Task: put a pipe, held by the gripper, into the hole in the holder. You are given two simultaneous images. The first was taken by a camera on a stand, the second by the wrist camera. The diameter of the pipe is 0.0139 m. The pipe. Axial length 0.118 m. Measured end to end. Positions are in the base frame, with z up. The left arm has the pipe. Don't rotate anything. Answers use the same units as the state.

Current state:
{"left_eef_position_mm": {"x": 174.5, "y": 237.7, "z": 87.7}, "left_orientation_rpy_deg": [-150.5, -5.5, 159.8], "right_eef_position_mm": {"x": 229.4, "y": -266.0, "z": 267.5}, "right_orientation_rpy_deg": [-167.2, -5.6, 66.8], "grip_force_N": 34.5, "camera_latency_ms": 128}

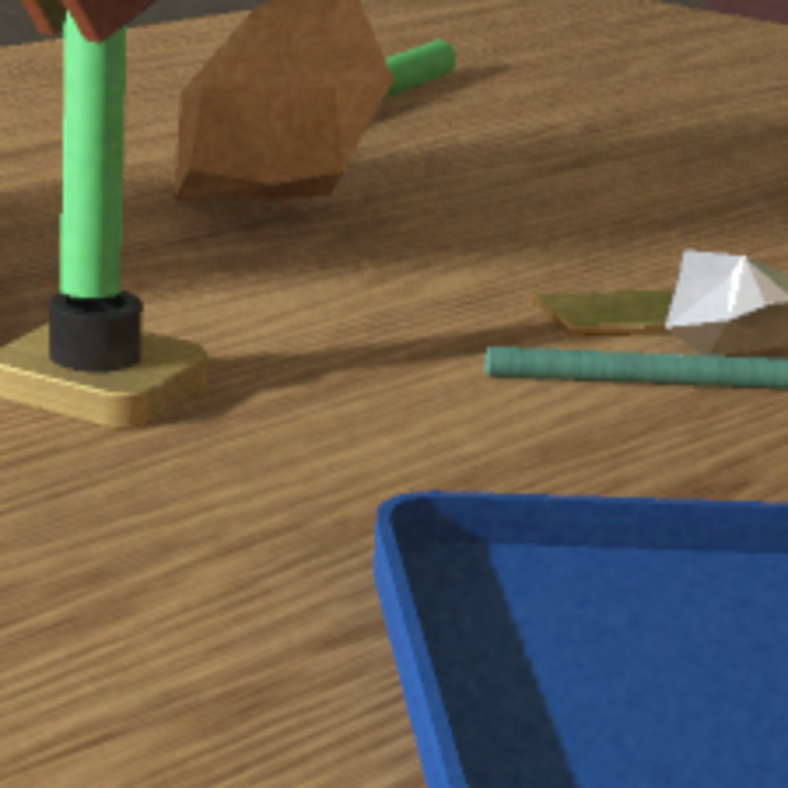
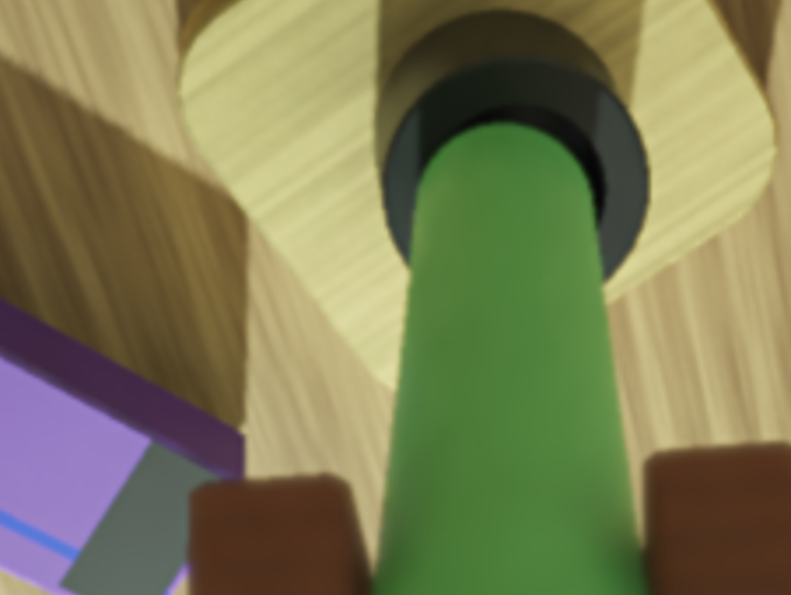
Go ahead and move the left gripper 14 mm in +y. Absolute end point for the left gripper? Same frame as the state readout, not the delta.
{"x": 174.5, "y": 251.7, "z": 87.7}
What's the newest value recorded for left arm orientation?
[-150.5, -5.5, 159.8]
